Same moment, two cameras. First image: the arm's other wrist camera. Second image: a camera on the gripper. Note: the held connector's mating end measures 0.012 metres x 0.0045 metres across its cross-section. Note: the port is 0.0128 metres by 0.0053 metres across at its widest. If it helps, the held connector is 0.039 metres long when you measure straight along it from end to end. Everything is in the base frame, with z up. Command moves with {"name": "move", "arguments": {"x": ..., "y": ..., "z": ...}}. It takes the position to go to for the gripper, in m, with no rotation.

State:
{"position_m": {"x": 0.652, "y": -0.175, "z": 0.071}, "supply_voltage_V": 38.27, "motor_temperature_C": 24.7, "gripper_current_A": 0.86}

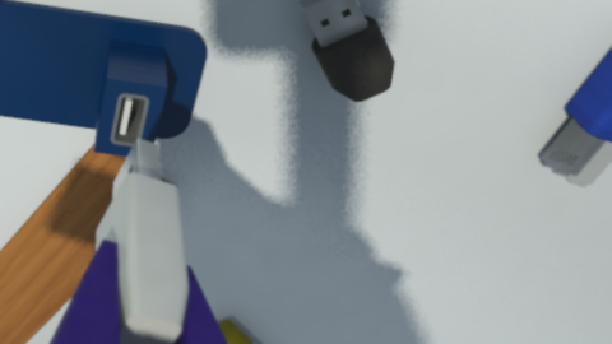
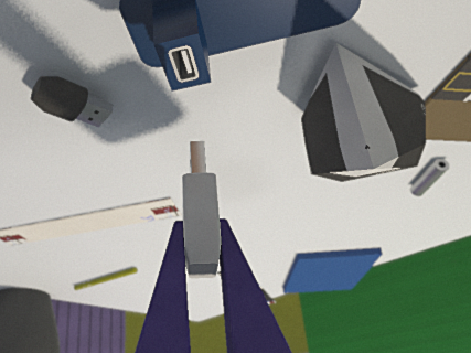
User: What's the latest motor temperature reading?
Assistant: 24.7 C

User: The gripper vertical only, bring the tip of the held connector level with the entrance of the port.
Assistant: {"name": "move", "arguments": {"x": 0.652, "y": -0.175, "z": 0.044}}
